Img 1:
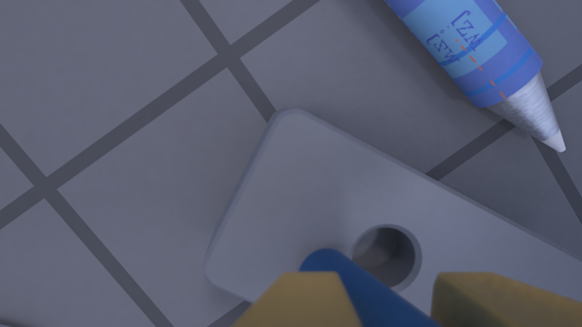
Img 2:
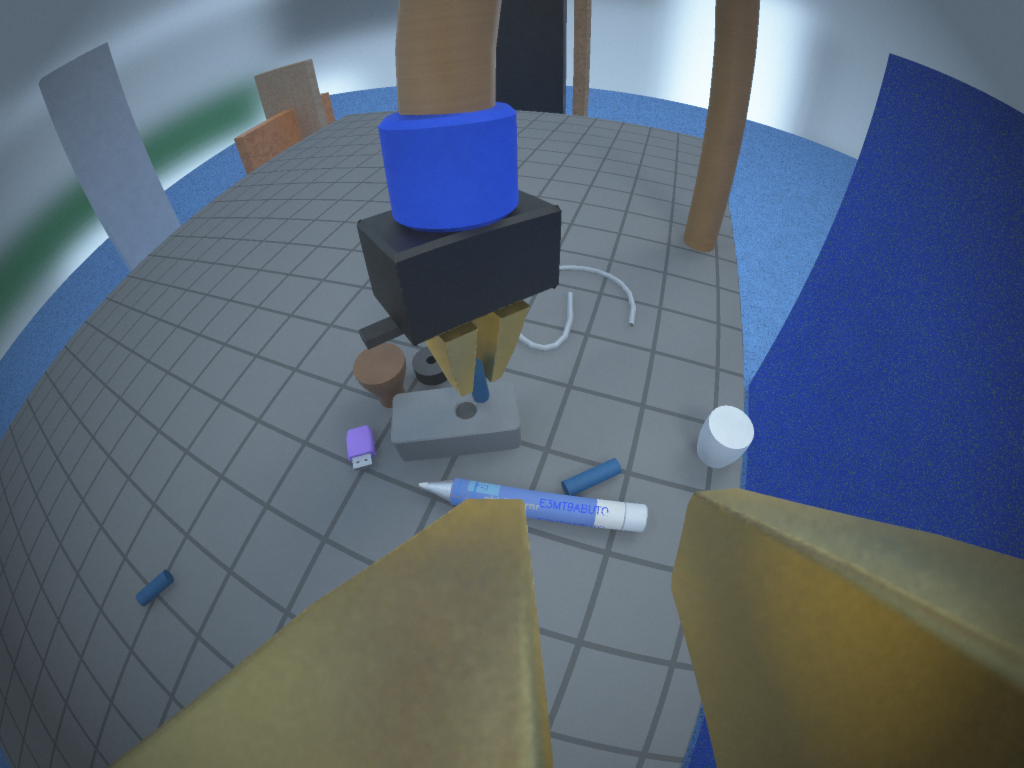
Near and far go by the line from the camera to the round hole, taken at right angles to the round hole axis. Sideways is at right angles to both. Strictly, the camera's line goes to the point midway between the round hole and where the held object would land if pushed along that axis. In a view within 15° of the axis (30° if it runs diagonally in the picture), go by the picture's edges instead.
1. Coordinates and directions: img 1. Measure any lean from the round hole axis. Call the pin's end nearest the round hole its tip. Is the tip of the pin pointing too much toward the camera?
No
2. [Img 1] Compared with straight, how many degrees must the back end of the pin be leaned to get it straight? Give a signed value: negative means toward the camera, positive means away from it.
+3°
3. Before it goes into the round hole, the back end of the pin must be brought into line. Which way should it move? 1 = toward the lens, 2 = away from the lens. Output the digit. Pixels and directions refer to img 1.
2
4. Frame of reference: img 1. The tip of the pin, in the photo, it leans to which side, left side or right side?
left
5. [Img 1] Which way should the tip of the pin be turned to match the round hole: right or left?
Right
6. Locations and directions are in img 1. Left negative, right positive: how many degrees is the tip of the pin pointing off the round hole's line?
-10°
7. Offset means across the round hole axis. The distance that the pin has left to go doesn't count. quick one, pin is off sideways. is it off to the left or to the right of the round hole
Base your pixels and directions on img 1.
to the left
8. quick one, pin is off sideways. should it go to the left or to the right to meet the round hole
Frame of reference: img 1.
to the right
